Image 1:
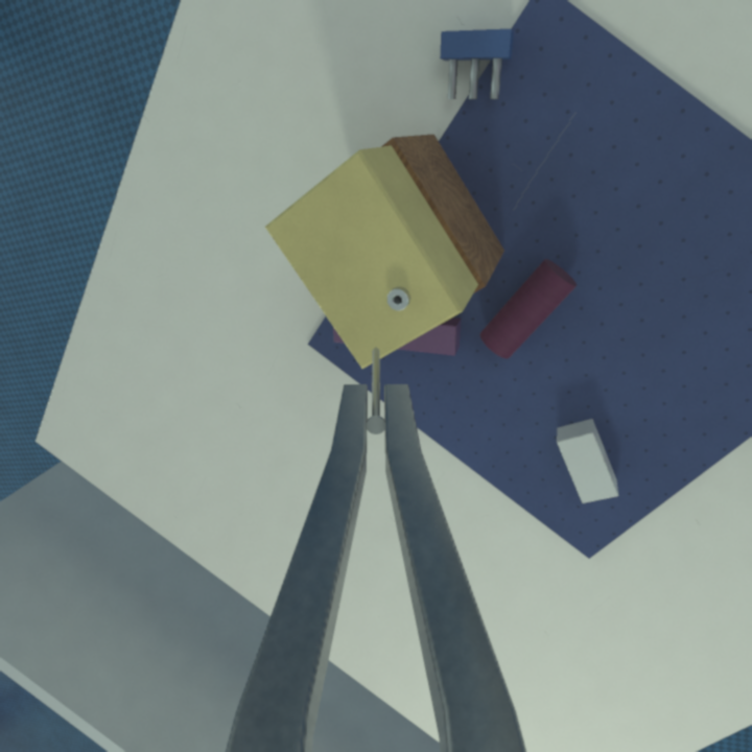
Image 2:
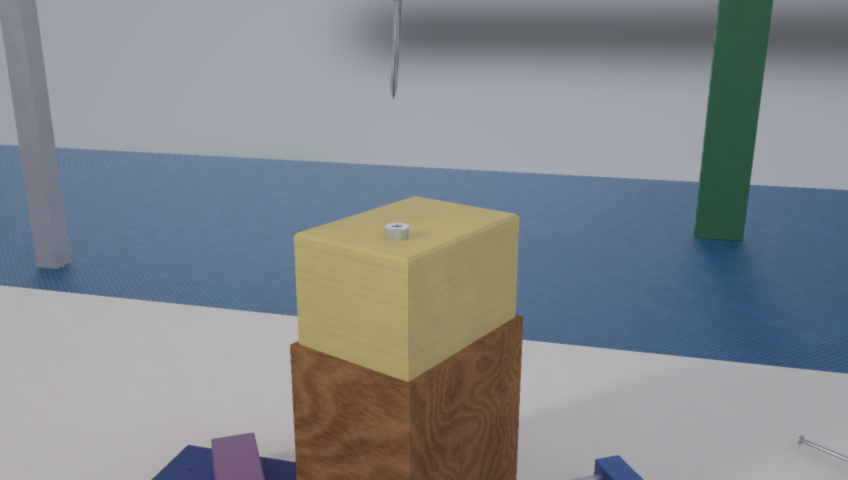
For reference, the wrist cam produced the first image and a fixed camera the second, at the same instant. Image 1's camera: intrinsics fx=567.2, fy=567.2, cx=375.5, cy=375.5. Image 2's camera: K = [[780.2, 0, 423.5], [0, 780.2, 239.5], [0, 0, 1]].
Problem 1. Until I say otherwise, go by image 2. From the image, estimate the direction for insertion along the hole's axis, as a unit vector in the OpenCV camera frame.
[0.00, 0.96, 0.29]
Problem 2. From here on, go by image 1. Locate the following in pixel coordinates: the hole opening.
(397, 300)
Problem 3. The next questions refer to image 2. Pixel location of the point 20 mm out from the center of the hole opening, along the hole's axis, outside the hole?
(396, 173)
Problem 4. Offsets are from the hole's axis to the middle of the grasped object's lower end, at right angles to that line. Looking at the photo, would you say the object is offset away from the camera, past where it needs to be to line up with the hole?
No
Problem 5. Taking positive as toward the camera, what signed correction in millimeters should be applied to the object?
-6.3 mm
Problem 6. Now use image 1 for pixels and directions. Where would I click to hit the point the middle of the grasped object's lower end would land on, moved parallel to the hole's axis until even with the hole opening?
(410, 307)
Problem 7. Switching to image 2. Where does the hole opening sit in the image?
(397, 225)
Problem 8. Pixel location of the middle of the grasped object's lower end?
(393, 99)
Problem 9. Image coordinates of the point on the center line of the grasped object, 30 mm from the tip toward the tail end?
(397, 13)
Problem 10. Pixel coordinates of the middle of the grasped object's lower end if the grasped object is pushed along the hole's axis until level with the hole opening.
(394, 230)
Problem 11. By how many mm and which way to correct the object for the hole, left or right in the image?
1.1 mm right
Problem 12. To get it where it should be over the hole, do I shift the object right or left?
right
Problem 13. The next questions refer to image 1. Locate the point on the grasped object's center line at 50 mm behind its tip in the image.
(375, 420)
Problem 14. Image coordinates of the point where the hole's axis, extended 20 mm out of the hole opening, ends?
(383, 314)
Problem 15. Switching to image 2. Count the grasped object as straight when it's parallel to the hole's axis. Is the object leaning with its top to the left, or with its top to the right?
Top to the right
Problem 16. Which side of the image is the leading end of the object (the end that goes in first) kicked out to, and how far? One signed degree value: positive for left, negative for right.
3°
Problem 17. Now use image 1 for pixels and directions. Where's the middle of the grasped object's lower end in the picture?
(375, 346)
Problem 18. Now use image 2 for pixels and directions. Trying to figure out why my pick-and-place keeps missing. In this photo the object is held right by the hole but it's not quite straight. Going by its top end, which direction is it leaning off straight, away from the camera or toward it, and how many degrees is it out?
Toward the camera, 17°
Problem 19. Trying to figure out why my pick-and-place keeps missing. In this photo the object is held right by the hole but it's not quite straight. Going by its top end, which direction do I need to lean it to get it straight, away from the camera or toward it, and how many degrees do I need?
Away from the camera, 17°
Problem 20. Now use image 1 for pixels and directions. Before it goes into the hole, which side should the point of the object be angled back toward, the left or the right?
It should be angled back toward the right.
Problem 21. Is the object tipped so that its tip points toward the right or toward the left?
Its tip points toward the left.
